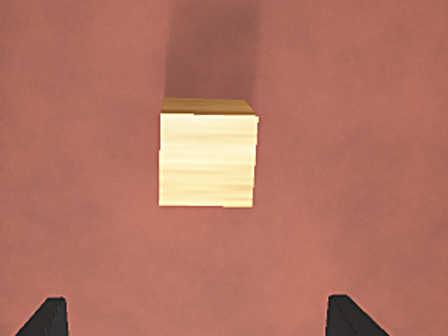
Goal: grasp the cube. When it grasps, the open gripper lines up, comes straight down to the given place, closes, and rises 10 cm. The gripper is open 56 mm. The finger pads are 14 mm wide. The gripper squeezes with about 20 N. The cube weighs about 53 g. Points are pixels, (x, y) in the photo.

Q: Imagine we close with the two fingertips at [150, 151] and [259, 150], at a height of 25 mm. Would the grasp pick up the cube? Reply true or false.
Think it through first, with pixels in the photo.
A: Way in: clear.
The fingers overlap it by 19 mm from their tips.
Width at the pads: 44 mm
Once gripped, the pads press on it head-on.
Weight: about 53 g
Center of mass: [204, 148], 0 mm horizontally from the middle of where it's gripped
The pads can hold that.
Answer: true
